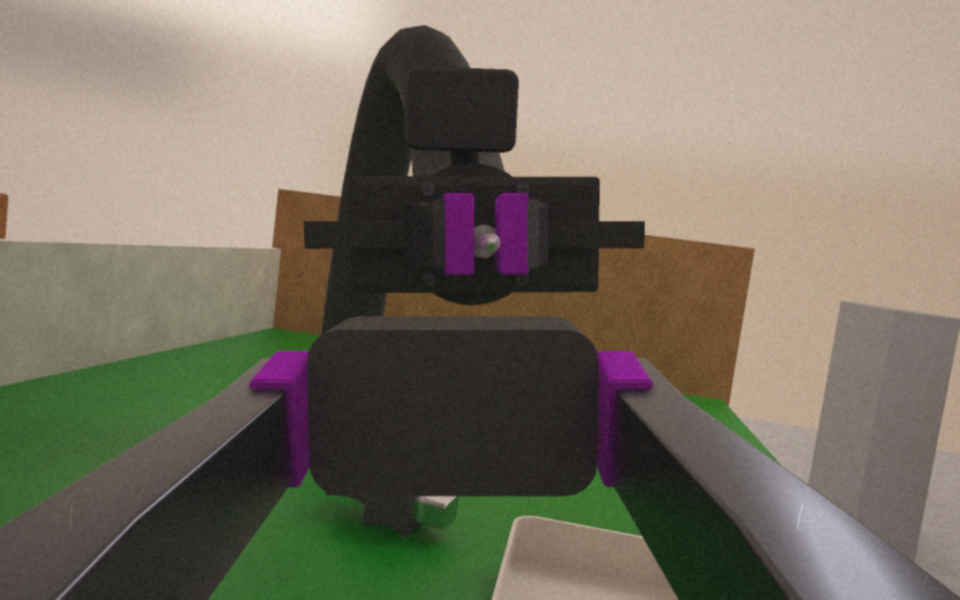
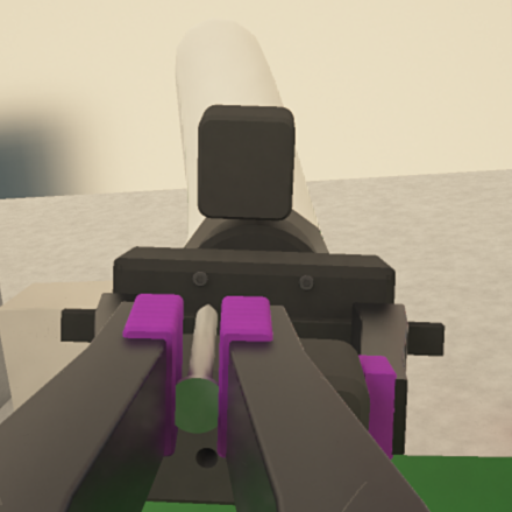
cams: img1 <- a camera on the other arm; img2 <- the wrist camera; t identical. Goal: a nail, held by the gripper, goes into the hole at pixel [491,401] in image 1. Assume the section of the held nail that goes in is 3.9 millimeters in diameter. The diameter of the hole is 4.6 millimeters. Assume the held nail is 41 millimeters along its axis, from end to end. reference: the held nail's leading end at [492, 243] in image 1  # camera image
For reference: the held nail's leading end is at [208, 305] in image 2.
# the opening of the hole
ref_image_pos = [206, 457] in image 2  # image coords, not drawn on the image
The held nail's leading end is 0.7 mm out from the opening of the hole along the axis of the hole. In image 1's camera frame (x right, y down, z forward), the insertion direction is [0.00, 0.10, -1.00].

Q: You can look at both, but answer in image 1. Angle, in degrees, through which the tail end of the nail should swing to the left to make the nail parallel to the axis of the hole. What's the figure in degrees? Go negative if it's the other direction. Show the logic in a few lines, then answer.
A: Tip at [492, 243]
30 mm back along its center line: [485, 241]
If it were straight, that would be at [490, 241]
The difference has a component of 4.7 px to the left
At about 4.05 px/mm, that's 4.7 / 4.05 = 1.2 mm
Its tail end leans asin(1.2 / 30) = 2° that way, so its tip points to the right
So: -2

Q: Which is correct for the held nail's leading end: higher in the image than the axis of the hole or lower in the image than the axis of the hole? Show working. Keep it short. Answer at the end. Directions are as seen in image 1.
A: Tip at [492, 243], hole at [491, 401]
Gap along the axis ≈ 0.7 mm
Pushed straight in, it lands at [492, 243]
Its miss has a component of 158.4 px toward the top of the picture
Scale that way ≈ 4.87 px/mm
Offset = 158.4 / 4.87 = 32.5 mm
So: higher

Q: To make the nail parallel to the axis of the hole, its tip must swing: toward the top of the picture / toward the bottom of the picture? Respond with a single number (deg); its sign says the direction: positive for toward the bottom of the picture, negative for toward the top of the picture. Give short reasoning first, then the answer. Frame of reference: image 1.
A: Tip at [492, 243]
30 mm back along its center line: [485, 241]
If it were straight, that would be at [490, 241]
The difference has a component of 0.3 px toward the bottom of the picture
At about 4.07 px/mm, that's 0.3 / 4.07 = 0.1 mm
Its tail end leans asin(0.1 / 30) = 0° that way
So: 0

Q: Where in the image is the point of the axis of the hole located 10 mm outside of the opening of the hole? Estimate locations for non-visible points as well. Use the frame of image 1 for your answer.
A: [490, 390]

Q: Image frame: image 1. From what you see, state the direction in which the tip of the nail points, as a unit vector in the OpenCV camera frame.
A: [0.04, 0.09, -0.99]

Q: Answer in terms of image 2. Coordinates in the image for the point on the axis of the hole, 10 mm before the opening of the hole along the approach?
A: [202, 486]

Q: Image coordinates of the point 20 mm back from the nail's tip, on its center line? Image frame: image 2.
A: [203, 347]

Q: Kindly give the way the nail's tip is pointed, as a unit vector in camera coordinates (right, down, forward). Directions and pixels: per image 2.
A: [-0.01, -0.22, 0.98]

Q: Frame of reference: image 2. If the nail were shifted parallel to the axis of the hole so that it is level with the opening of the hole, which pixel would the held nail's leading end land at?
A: [208, 304]

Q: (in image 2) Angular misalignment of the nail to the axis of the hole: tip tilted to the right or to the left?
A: left

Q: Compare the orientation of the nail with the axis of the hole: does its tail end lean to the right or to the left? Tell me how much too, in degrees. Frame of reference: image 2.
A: 2° right
